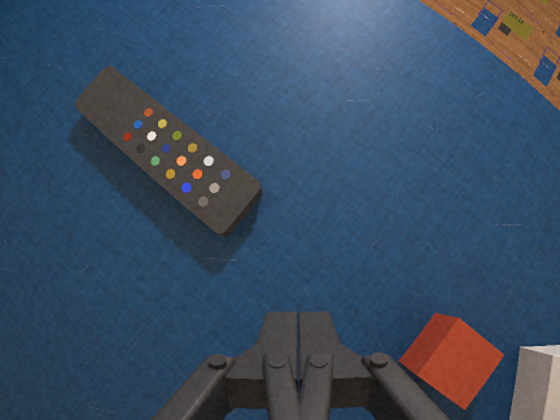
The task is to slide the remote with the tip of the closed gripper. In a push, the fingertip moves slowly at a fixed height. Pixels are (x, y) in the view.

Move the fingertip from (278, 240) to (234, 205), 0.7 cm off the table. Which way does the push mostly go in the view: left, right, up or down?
left

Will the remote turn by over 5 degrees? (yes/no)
no
